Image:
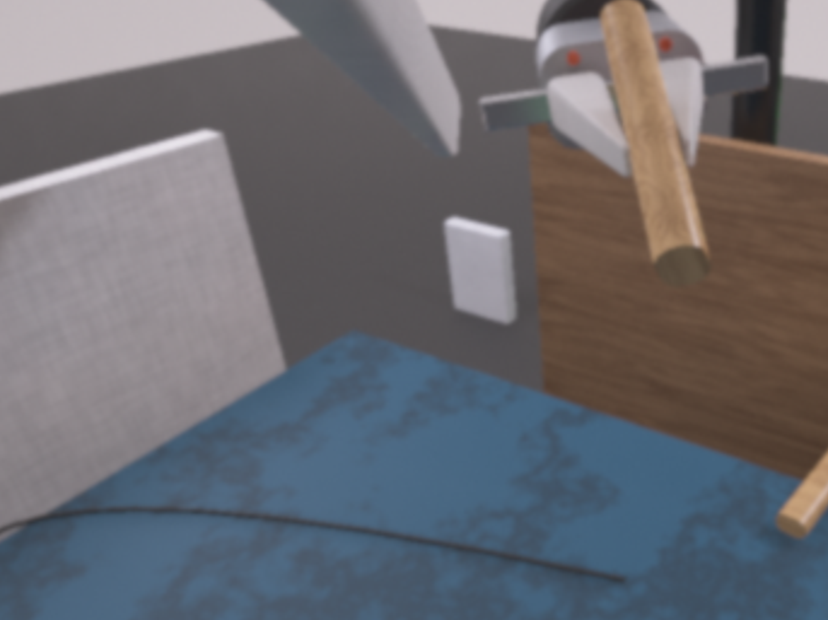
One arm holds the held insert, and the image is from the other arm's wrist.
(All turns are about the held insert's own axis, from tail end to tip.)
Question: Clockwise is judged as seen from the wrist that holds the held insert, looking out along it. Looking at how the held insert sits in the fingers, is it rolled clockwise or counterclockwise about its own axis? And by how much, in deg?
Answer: Clockwise, 14°
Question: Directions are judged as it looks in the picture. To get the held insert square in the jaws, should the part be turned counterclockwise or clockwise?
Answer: Clockwise
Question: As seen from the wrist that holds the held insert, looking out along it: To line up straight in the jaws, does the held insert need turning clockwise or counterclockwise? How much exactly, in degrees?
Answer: Counterclockwise, 14°
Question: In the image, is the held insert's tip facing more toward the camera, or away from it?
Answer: Toward
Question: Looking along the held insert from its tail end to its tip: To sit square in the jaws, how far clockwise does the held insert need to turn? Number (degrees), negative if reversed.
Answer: -14
